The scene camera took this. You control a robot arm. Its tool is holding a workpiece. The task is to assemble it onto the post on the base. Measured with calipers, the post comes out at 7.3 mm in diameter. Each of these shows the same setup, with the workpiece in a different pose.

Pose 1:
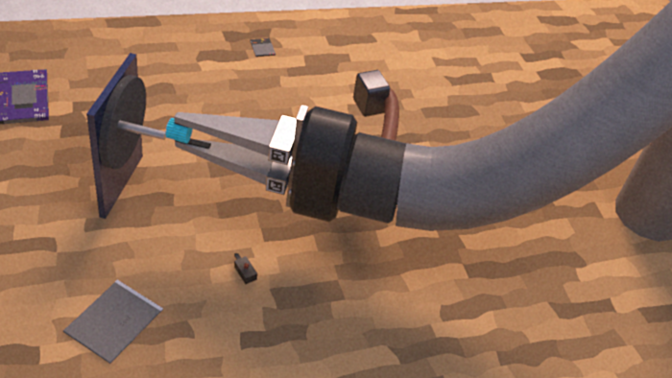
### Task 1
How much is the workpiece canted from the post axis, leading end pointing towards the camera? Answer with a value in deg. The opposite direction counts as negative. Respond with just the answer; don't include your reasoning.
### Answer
-1
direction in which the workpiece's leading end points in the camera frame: [-0.96, -0.26, 0.08]

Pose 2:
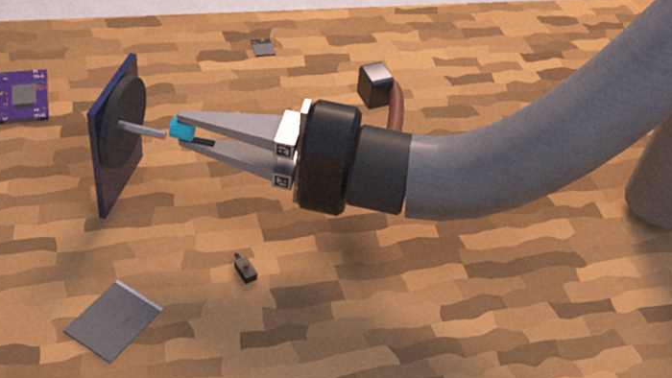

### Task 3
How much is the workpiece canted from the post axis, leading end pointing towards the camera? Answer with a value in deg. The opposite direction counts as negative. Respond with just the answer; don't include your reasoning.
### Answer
0
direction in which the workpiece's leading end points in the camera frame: [-0.98, -0.20, 0.07]

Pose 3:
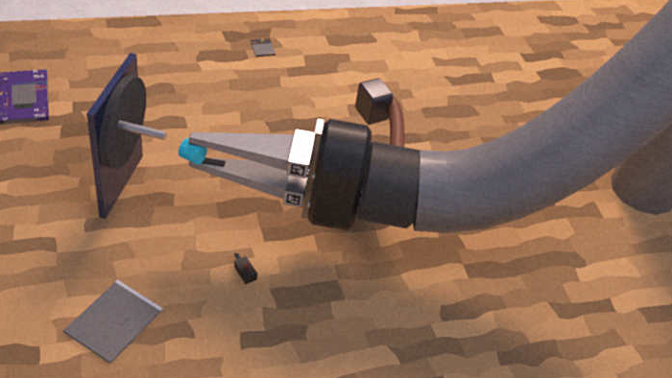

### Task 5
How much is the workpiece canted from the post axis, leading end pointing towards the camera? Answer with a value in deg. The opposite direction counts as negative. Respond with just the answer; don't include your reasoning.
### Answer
-14
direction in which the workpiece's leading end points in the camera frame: [-0.87, -0.37, 0.31]

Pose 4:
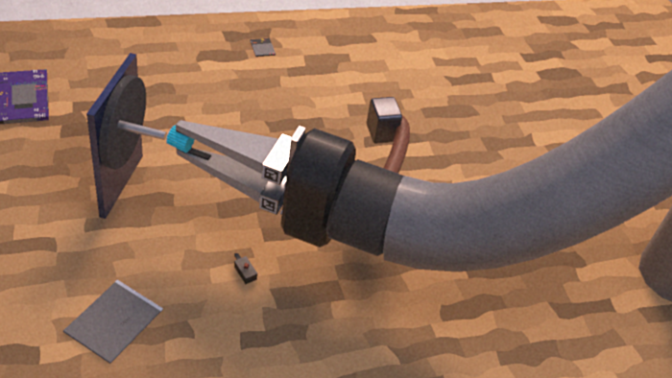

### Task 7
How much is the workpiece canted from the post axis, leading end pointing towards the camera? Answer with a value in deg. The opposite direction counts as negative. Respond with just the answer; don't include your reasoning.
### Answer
-6
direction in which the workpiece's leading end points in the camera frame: [-0.90, -0.40, 0.18]
